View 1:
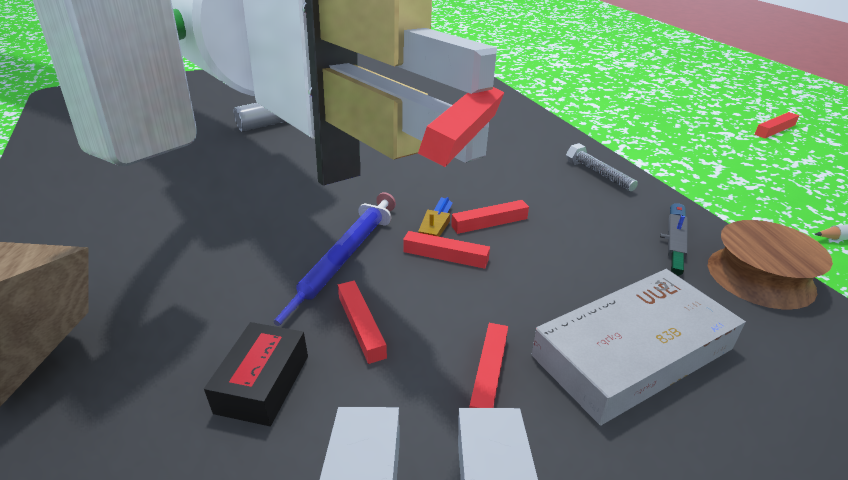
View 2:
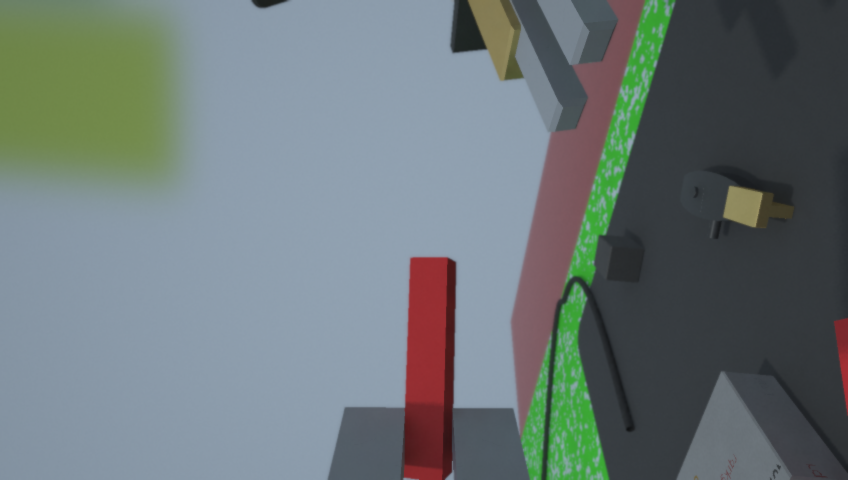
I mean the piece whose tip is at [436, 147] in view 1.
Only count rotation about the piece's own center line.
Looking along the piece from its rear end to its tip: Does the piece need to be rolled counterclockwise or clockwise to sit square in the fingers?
clockwise
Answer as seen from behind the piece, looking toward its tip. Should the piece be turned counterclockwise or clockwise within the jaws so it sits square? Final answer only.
clockwise
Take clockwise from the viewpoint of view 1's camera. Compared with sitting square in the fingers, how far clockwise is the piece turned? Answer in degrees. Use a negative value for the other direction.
17
